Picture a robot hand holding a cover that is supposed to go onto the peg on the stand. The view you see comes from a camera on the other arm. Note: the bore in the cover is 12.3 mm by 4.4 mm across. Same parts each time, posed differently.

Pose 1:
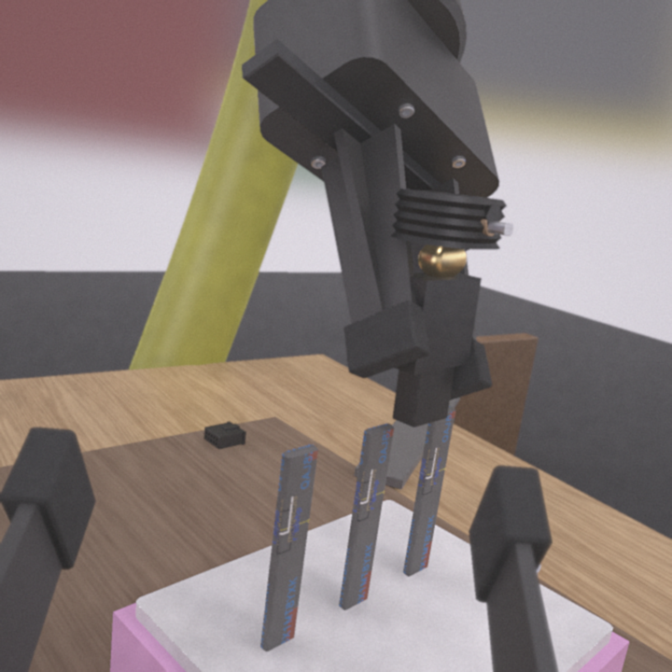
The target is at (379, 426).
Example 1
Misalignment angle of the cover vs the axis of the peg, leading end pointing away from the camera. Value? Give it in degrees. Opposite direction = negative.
-1
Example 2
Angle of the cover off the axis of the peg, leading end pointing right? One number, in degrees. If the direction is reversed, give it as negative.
1
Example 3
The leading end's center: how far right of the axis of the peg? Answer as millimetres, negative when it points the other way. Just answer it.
12
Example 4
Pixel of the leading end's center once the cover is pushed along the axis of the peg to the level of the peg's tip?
(418, 429)

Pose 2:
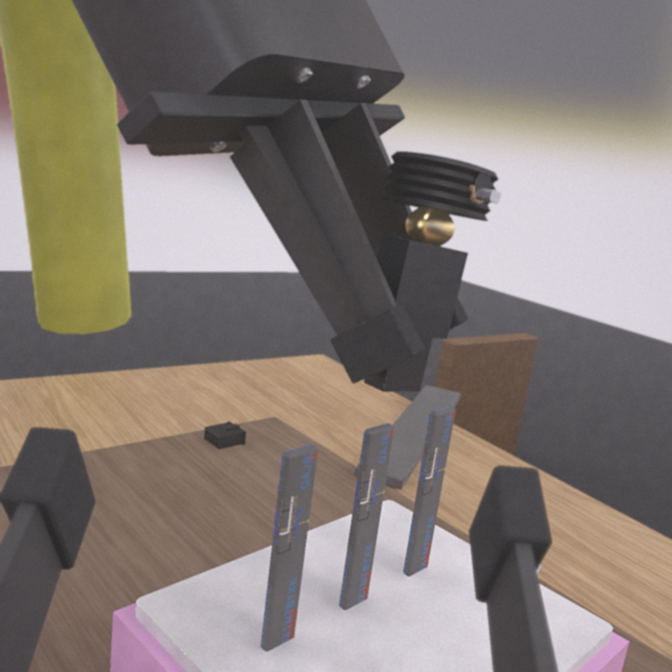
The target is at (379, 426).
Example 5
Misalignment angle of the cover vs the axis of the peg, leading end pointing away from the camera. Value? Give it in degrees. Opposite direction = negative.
-5
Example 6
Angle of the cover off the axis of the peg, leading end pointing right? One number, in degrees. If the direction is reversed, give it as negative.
-5
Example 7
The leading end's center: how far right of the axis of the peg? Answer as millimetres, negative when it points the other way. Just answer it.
2
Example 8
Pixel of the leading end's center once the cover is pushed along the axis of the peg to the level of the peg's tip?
(386, 425)

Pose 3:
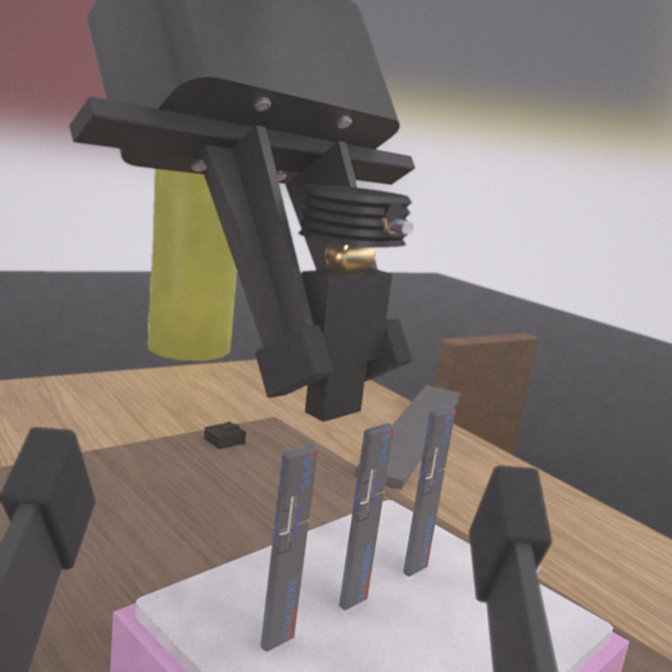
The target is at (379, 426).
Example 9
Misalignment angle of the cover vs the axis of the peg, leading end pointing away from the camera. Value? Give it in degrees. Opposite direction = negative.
1
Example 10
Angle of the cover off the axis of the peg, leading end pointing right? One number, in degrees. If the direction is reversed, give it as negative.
1
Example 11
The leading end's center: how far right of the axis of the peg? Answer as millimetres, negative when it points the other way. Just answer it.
-15
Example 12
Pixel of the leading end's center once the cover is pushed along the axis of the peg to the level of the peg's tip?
(332, 415)

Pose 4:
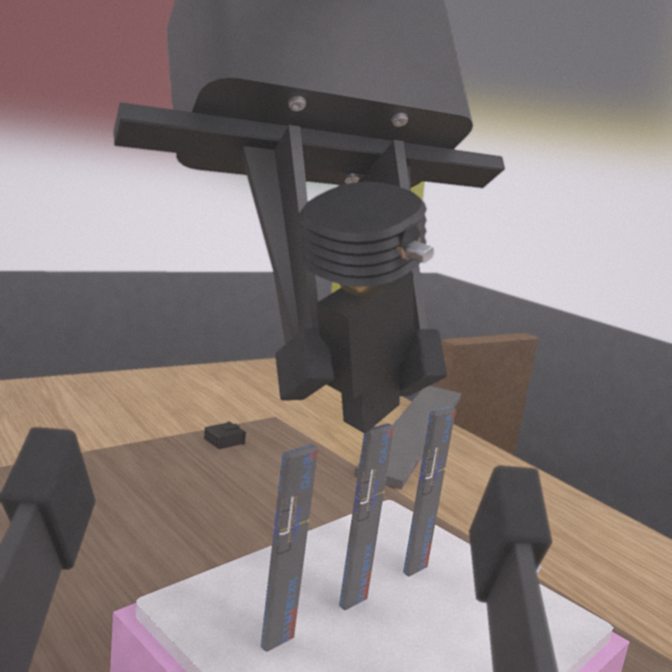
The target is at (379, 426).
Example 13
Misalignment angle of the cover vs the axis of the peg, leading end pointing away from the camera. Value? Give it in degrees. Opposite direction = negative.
22
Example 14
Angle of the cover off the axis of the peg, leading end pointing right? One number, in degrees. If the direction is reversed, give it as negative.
8
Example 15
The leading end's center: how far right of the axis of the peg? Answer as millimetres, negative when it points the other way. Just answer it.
-3
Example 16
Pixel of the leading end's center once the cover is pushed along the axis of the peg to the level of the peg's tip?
(369, 427)
